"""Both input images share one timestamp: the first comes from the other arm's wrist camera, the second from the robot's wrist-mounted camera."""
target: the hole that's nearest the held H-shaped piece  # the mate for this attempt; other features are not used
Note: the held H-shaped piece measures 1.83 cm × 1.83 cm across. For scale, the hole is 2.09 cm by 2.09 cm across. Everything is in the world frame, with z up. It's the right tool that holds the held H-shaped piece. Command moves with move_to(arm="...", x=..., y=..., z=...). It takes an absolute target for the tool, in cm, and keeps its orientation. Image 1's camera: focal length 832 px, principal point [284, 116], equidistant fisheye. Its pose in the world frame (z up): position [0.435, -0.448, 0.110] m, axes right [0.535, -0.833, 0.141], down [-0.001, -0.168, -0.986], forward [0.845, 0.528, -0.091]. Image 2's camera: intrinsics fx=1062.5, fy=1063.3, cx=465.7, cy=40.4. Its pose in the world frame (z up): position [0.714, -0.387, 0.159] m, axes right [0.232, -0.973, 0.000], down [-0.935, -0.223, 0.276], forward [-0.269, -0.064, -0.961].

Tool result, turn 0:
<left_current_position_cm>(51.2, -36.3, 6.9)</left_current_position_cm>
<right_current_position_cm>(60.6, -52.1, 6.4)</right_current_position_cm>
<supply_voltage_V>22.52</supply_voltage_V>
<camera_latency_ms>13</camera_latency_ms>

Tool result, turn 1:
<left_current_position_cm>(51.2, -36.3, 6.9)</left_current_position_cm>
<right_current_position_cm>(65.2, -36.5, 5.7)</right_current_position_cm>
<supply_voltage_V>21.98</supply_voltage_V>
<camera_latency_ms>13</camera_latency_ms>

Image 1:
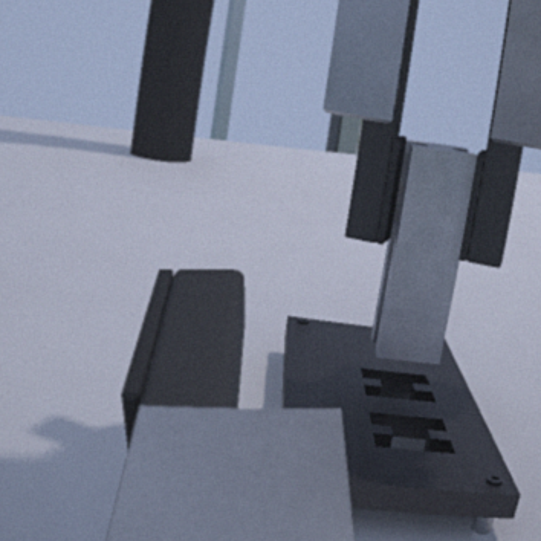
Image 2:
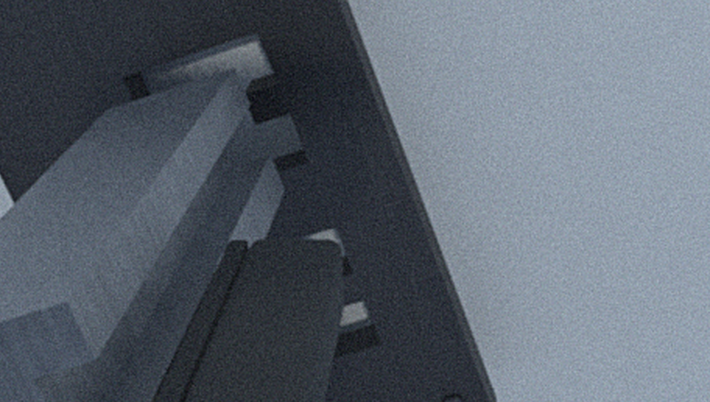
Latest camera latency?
13 ms
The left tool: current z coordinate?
6.9 cm
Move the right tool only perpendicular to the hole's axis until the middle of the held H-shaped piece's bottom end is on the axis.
move_to(arm="right", x=65.2, y=-36.5, z=5.7)
